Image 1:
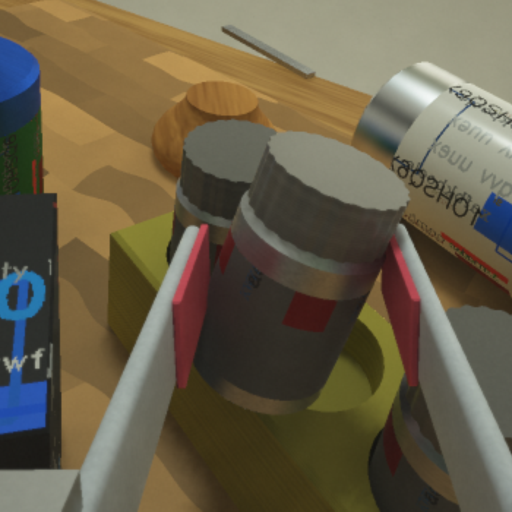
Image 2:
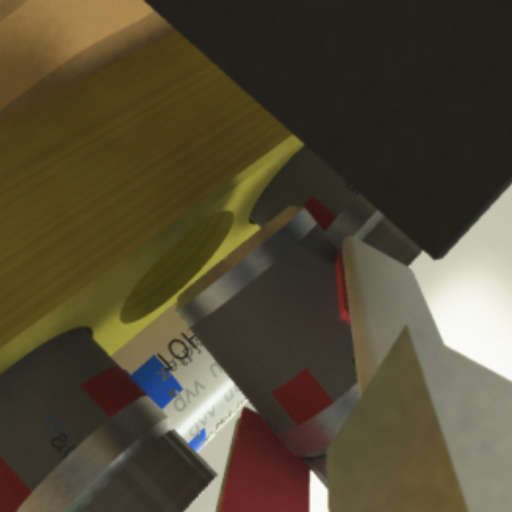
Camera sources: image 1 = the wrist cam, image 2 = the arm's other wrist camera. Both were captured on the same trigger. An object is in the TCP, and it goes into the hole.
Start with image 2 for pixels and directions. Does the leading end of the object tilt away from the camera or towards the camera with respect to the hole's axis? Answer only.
Towards
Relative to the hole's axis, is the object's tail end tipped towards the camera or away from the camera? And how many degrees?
Away, 12.9°
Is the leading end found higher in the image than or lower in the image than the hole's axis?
Higher
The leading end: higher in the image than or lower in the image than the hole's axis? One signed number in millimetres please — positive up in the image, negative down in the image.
10
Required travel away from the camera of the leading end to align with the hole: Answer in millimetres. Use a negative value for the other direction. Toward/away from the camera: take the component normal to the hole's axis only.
20
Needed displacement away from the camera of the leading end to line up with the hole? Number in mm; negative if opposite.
20
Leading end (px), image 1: (254, 362)
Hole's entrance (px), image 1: (318, 351)
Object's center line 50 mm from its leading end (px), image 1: (337, 172)
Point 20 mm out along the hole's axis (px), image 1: (333, 294)
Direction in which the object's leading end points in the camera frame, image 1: [-0.35, 0.88, 0.31]
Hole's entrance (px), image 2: (179, 267)
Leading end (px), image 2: (234, 250)
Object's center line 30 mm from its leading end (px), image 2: (330, 367)
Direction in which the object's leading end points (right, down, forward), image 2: [-0.63, -0.78, -0.03]
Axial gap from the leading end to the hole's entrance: 10 mm
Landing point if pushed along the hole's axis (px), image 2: (197, 214)
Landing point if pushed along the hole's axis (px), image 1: (248, 392)
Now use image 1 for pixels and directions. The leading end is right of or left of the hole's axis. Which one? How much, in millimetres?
Left, 14 mm
